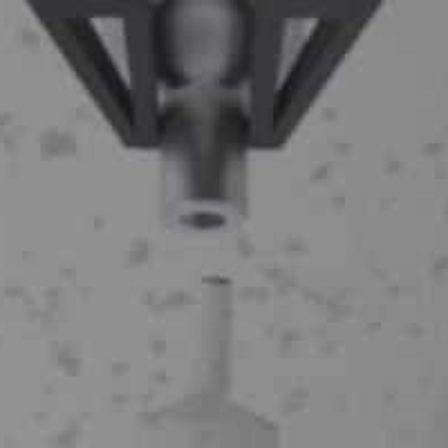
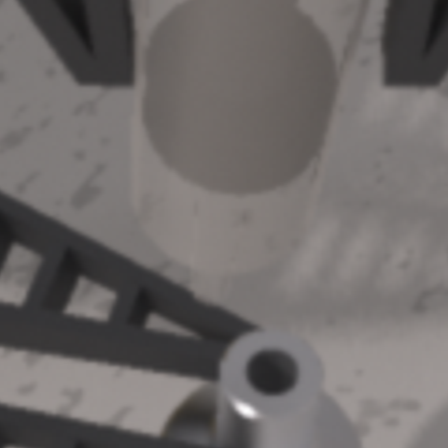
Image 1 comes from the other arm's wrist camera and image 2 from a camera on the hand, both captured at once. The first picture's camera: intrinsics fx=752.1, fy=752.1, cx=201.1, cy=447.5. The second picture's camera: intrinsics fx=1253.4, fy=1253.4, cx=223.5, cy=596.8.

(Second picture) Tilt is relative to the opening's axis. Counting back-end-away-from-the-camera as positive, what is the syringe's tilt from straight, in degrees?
-4.6 degrees

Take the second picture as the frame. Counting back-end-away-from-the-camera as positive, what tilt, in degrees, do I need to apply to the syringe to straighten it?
4.6 degrees

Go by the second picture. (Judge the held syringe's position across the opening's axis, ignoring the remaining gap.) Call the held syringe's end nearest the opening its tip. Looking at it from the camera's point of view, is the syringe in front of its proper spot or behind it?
behind

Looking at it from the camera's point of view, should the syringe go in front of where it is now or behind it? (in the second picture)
front

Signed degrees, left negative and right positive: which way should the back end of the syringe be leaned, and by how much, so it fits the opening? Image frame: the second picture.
-3.3°

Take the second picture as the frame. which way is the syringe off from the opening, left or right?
left

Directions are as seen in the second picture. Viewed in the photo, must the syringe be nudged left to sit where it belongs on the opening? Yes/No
No
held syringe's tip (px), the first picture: [216, 280]
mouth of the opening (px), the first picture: [203, 220]
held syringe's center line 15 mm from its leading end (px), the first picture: [208, 405]
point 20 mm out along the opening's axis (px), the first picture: [204, 371]
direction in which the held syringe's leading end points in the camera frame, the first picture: [0.06, -1.00, -0.01]
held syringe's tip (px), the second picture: [210, 287]
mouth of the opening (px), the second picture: [272, 372]
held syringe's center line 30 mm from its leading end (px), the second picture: [236, 100]
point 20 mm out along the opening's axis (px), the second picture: [286, 264]
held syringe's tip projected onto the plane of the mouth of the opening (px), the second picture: [208, 341]
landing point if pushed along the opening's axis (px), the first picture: [215, 196]

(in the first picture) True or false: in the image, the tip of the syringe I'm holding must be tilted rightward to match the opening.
False

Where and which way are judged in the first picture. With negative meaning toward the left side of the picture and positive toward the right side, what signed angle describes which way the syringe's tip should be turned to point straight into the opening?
-3.7°
